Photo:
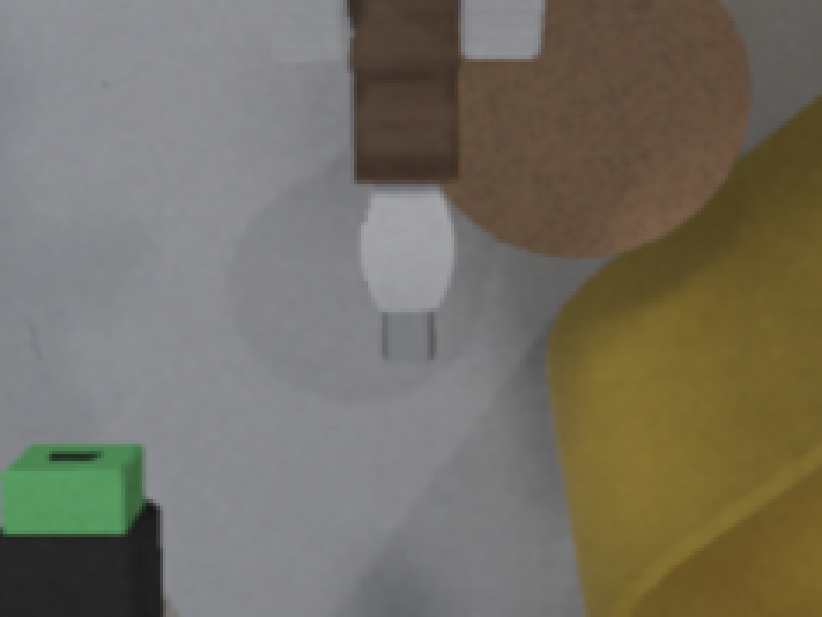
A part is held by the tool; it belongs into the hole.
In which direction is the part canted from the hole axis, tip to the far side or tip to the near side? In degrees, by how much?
0 degrees
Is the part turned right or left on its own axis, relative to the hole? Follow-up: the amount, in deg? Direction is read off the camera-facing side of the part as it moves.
Unclear from this view: somewhere between 14 degrees left and 17 degrees right. A closer look or another angle would help.
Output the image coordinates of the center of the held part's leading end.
(408, 359)
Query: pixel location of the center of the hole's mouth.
(74, 456)
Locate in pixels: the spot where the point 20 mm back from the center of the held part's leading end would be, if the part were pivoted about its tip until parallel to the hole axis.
(406, 150)
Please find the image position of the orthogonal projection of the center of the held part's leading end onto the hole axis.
(70, 364)
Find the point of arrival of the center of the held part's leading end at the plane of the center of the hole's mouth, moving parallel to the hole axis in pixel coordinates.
(409, 452)
